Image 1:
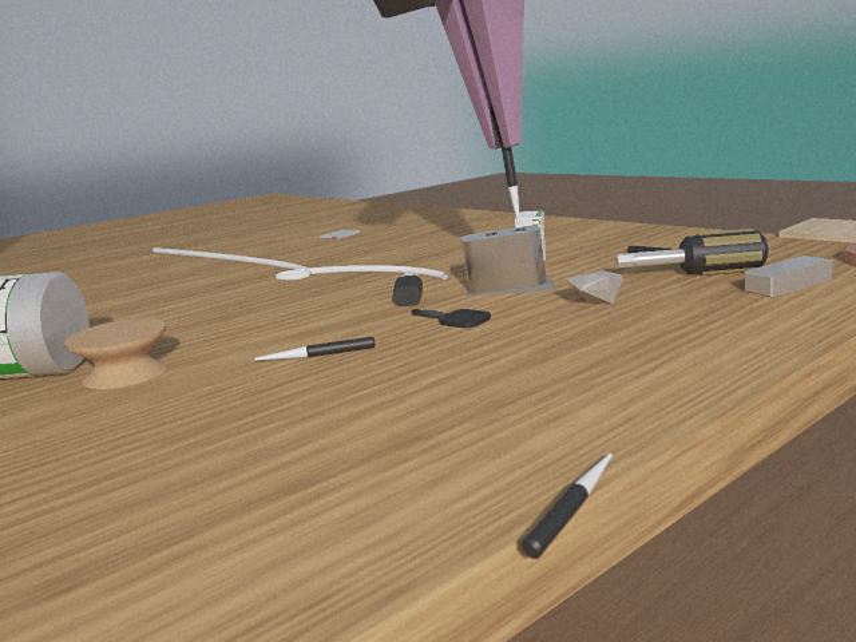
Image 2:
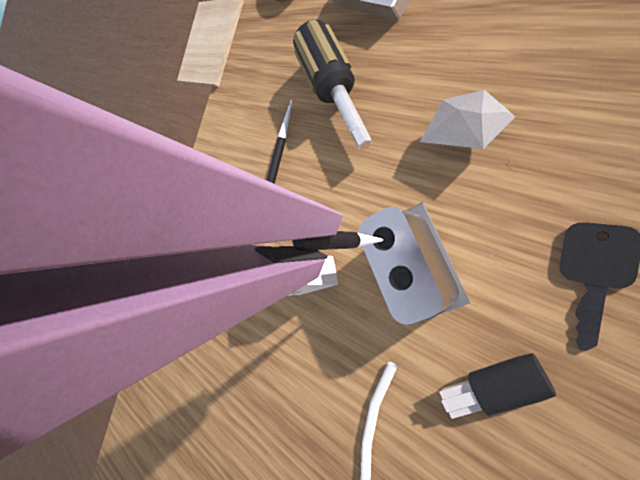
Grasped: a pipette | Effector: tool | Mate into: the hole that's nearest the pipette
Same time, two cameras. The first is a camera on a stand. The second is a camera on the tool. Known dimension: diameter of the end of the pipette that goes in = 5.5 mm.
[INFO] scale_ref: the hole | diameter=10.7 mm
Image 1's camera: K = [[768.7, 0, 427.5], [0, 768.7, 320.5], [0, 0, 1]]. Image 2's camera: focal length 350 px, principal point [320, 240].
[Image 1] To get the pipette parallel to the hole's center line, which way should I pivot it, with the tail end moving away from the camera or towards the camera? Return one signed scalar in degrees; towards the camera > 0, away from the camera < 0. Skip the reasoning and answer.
0.7

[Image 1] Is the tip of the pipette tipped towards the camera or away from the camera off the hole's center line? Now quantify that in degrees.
Towards, 0.7°

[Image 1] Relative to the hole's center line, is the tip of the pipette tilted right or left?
Right

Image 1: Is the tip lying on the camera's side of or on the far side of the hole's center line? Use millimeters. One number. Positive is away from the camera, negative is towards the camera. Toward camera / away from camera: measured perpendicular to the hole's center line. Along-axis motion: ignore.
0.6

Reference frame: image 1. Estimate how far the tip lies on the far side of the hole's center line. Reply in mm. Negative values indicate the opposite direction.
0.6
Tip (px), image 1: [519, 227]
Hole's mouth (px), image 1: [520, 229]
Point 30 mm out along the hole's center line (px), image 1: [514, 182]
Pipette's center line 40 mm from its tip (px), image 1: [509, 163]
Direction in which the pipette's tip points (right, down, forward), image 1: [0.19, 0.95, 0.26]
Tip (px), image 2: [381, 240]
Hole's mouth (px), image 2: [383, 238]
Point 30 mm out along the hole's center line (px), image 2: [352, 235]
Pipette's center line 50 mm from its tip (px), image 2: [319, 240]
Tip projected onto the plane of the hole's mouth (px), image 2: [382, 240]
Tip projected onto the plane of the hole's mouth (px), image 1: [519, 229]

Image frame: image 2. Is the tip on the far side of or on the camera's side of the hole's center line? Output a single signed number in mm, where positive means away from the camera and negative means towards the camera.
0.3
